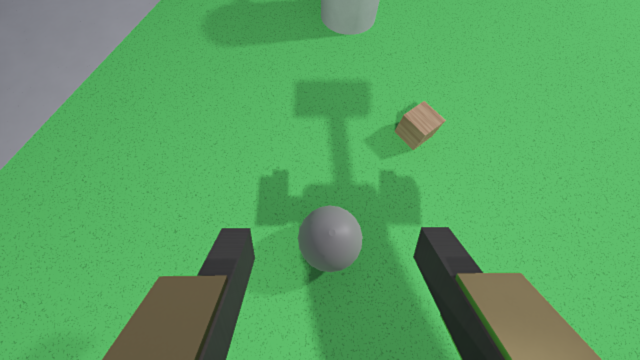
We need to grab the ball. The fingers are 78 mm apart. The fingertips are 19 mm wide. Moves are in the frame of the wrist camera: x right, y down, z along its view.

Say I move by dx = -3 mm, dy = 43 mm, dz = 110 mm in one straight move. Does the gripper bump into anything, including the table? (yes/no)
yes

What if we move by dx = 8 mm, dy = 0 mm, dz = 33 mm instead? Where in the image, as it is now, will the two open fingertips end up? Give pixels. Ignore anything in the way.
(281, 228) and (408, 227)

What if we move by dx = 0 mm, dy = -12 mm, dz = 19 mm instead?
(262, 211) and (402, 210)

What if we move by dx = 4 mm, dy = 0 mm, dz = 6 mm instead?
(264, 239) and (419, 238)
